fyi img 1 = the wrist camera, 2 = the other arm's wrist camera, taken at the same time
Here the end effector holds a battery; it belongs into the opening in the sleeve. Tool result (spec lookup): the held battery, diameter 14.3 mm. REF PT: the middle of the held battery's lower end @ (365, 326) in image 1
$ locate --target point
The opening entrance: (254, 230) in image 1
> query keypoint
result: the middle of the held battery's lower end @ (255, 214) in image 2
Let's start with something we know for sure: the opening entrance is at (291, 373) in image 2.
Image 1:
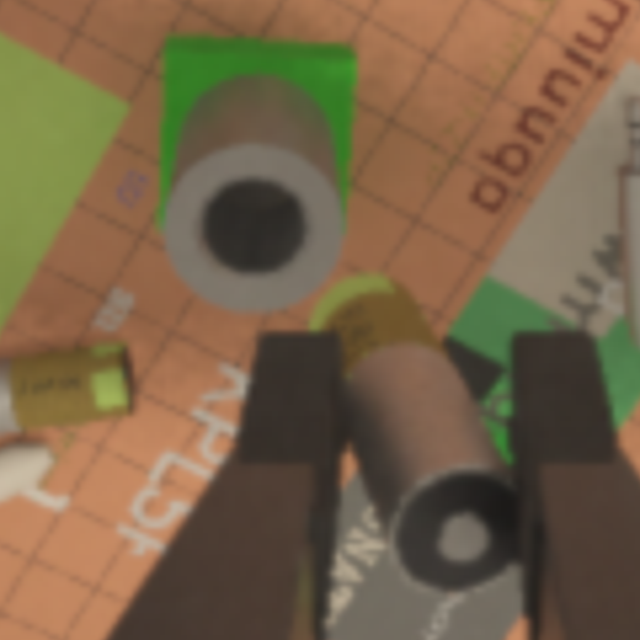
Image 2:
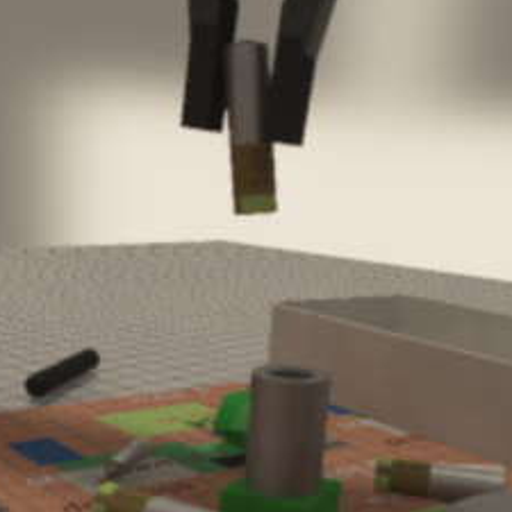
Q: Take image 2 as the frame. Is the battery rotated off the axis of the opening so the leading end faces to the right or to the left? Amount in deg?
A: right, 7°

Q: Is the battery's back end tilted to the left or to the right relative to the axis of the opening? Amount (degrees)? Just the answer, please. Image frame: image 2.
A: left, 7°

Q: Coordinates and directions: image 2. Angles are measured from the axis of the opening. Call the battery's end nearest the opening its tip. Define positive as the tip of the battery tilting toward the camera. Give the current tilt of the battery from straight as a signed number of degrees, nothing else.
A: 2

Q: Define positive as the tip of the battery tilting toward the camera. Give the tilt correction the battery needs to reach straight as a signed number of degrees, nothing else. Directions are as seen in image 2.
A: -2

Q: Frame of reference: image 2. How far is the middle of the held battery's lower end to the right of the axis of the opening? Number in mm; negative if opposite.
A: -16

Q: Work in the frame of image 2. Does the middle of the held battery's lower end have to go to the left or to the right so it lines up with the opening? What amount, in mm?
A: right, 16 mm

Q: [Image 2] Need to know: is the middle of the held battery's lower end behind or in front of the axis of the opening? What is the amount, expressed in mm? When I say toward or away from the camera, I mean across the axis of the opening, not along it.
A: in front, 2 mm

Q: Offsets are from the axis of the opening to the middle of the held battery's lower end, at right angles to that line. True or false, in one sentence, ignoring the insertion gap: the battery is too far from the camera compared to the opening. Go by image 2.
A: False, it is not too far from the camera.
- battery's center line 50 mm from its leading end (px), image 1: (461, 533)
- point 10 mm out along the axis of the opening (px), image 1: (253, 254)
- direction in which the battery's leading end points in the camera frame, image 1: [-0.22, -0.33, 0.92]
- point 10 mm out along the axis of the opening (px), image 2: (293, 344)
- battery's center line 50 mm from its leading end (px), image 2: (245, 45)
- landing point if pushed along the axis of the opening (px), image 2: (246, 371)
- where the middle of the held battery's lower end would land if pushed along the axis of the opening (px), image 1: (346, 188)
